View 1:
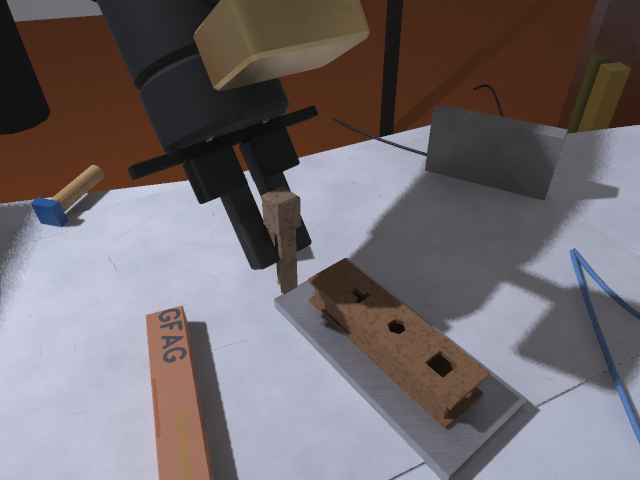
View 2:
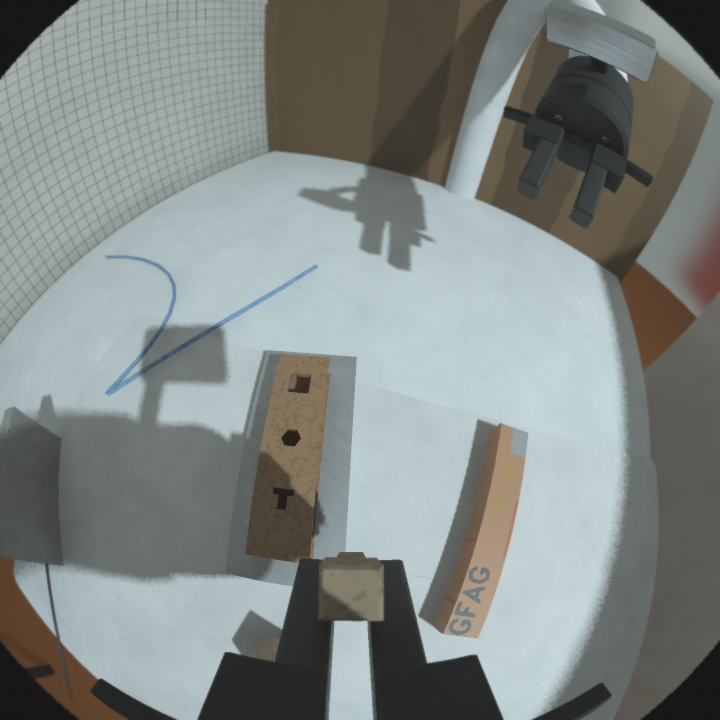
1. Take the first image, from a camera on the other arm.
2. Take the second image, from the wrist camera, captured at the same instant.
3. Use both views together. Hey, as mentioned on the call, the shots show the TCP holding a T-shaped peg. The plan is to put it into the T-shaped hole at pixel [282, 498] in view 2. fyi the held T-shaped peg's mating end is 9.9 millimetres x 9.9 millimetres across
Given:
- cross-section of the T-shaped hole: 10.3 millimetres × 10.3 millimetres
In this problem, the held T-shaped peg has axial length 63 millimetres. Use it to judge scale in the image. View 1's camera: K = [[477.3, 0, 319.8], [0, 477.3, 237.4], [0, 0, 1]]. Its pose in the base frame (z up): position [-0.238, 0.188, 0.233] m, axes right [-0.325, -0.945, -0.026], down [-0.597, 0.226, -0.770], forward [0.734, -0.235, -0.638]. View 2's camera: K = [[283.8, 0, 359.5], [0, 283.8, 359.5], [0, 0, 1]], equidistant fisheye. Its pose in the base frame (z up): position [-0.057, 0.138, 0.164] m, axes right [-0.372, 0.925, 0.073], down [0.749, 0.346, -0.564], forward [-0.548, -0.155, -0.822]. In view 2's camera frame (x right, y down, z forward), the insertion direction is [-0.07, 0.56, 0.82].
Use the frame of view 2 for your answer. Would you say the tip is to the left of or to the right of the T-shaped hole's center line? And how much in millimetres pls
Right, 32 mm
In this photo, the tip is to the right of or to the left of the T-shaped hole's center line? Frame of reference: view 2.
Right
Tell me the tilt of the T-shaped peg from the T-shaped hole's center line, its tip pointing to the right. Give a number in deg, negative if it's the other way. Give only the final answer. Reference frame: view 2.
2.6
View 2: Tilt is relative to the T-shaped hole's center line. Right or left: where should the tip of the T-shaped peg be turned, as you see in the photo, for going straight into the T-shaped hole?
left
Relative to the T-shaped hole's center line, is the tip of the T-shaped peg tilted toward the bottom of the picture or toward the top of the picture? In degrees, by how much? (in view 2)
Up, 0.4°
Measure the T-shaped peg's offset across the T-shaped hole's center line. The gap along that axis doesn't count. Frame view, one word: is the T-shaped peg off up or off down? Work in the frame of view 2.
down
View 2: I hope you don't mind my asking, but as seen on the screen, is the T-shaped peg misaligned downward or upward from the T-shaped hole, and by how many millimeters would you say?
Downward, 28 mm
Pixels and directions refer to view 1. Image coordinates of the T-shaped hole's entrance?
[358, 294]
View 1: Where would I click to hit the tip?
[285, 286]
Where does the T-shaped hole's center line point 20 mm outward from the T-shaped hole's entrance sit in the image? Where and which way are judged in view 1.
[359, 269]
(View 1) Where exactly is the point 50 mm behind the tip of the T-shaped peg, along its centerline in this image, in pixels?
[281, 216]
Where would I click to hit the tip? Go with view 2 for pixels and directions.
[351, 562]
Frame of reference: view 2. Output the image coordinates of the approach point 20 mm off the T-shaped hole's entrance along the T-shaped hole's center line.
[273, 493]
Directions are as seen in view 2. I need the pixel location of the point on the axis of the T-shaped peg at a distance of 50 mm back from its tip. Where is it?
[351, 584]
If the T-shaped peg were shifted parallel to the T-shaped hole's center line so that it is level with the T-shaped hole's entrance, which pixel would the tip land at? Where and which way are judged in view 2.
[350, 561]
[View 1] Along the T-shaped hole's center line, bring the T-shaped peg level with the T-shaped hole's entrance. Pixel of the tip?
[286, 295]
